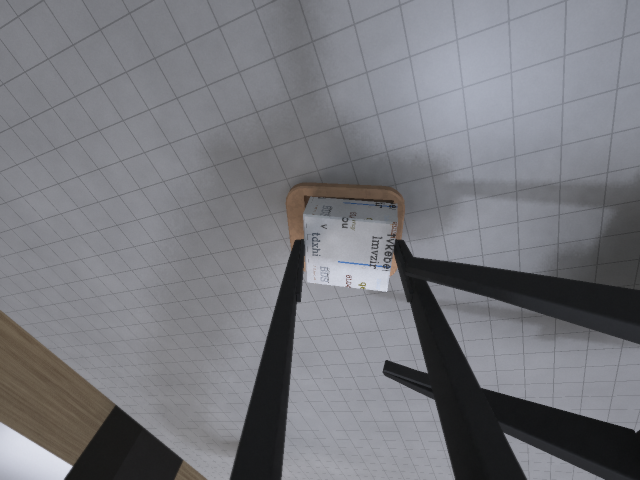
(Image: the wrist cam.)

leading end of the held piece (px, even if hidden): (351, 234)
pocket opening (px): (347, 234)
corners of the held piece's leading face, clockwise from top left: (312, 197), (395, 204), (386, 268), (314, 260)
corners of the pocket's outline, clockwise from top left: (303, 195), (393, 200), (386, 270), (309, 263)
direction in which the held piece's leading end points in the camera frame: [0.17, -0.57, 0.80]
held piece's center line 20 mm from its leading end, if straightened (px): (347, 256)
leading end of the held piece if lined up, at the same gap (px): (347, 236)
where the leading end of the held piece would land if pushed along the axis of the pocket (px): (351, 233)
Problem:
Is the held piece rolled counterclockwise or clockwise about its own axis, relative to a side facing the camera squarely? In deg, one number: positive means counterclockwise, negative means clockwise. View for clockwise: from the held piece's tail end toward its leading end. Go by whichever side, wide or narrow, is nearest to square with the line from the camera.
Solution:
6
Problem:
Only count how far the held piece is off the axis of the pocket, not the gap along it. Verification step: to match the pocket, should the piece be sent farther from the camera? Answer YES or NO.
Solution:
YES
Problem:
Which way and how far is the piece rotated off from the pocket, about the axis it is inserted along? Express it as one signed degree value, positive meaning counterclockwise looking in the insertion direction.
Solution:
-2°
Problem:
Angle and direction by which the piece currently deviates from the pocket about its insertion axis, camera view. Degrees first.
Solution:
2° clockwise
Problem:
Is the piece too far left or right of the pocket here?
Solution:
right
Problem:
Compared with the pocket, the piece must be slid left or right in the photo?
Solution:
Left
